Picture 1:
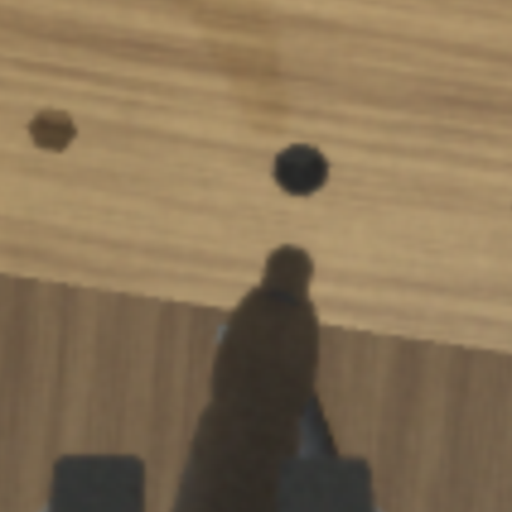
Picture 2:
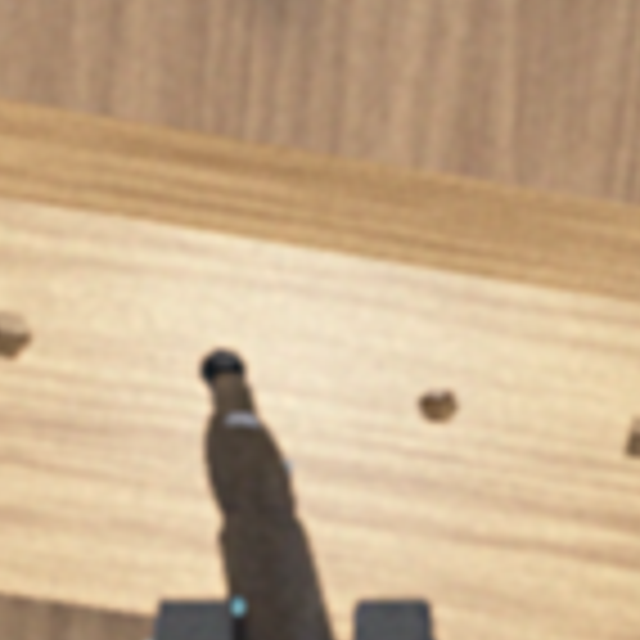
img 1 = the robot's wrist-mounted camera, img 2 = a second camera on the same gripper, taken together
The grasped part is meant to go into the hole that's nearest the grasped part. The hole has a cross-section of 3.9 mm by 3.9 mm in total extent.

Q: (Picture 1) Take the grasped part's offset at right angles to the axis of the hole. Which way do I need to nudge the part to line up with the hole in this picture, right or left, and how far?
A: Right, 1 mm
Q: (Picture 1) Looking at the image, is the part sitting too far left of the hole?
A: Yes
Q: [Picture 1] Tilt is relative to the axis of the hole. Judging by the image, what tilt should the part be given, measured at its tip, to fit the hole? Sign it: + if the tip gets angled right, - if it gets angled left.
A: -6.4°
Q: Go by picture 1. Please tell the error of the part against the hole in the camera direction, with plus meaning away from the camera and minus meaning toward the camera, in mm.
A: +3 mm
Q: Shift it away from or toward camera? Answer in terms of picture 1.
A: Toward
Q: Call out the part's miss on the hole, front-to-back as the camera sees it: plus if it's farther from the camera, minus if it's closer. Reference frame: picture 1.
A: +3 mm
